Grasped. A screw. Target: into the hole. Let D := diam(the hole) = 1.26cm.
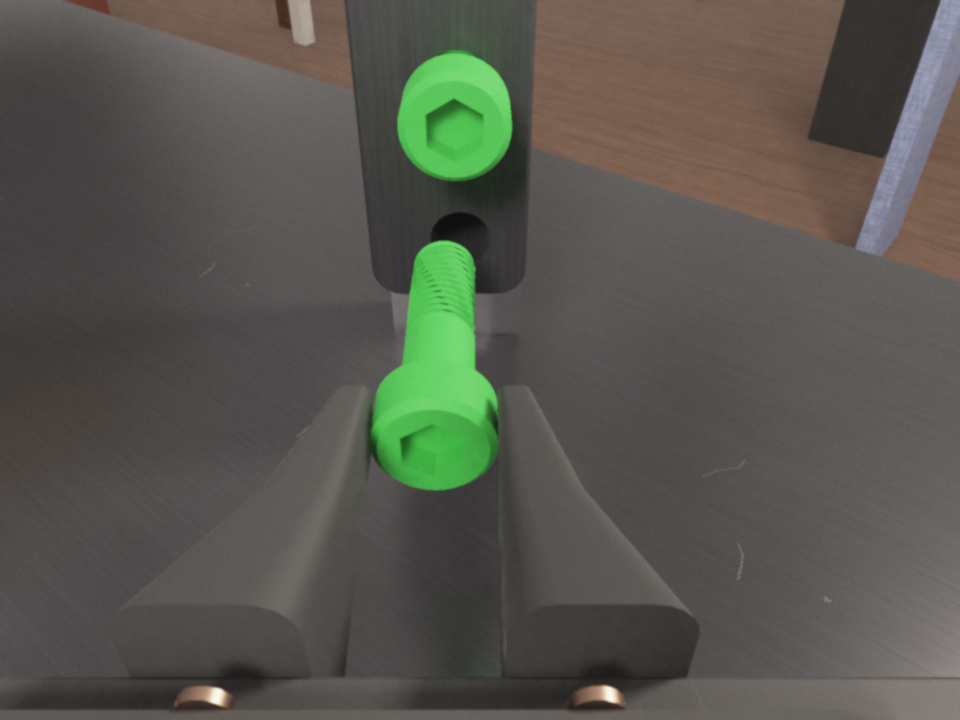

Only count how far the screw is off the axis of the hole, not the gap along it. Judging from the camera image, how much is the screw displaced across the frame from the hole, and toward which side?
3.0 mm toward the left
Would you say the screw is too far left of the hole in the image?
Yes
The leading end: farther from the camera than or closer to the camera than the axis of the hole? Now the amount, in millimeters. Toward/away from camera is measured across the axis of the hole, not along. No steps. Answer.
1.9 mm closer
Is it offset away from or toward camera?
Toward
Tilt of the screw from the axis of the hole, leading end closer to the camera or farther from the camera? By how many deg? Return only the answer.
0 deg
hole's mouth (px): x=460, y=238
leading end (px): x=444, y=266
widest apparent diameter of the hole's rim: 60 px
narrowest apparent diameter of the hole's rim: 52 px
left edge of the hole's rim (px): x=430, y=237
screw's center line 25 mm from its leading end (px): x=439, y=344
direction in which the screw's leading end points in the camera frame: [-0.01, -0.62, 0.78]
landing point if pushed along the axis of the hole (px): x=446, y=230
